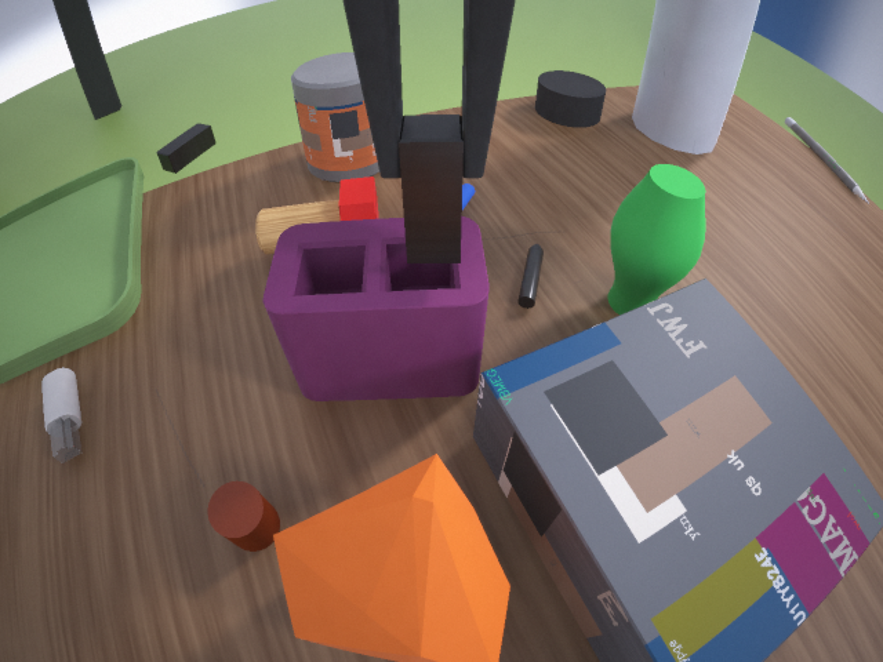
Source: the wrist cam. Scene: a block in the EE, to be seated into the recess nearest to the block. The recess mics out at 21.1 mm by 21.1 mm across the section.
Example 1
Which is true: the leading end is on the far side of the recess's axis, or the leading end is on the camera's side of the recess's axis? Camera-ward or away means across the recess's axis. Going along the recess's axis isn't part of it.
Camera's side
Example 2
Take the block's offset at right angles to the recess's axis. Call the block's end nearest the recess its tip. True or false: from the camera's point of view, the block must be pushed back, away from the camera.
True
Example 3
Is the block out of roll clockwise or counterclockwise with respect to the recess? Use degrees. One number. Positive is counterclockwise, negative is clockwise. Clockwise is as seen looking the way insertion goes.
-3.0
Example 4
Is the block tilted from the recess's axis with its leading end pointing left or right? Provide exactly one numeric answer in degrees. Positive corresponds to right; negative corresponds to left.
0.3
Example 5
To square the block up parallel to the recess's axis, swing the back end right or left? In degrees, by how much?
Right, 0.3°
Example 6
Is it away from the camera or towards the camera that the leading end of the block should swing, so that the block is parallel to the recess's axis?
Away
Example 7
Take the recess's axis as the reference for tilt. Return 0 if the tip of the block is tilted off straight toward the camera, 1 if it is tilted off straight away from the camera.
0
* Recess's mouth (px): (419, 261)
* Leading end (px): (434, 247)
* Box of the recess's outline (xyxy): [384, 238, 455, 287]
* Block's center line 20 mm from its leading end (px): (432, 192)
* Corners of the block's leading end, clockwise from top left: (411, 233), (457, 233), (458, 263), (409, 263)
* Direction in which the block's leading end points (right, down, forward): [0.01, 0.65, 0.76]
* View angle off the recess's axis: 46.2°
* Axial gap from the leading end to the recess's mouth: 7 mm
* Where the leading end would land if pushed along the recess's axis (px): (434, 264)
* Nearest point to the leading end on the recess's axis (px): (418, 245)
